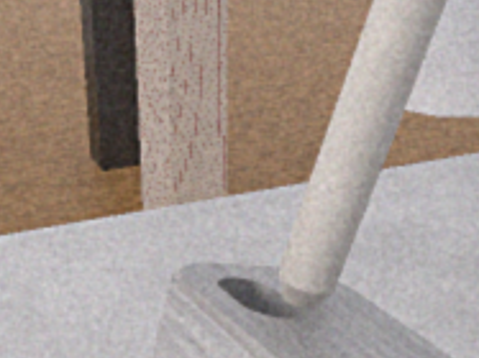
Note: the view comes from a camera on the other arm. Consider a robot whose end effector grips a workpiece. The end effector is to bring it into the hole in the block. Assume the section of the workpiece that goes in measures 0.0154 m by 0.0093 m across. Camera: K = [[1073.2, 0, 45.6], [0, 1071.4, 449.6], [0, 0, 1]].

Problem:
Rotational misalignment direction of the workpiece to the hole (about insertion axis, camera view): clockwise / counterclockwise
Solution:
clockwise
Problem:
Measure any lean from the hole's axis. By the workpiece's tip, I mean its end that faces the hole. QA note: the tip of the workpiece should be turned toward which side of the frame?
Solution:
Right
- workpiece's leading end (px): (299, 297)
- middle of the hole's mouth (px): (258, 297)
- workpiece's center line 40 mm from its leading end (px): (388, 56)
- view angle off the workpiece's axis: 70 deg
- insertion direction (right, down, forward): [-0.19, 0.86, 0.48]
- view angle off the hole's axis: 72 deg
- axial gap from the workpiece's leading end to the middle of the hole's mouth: 0 mm
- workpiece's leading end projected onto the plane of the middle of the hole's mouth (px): (298, 299)
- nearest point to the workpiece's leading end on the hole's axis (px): (259, 295)
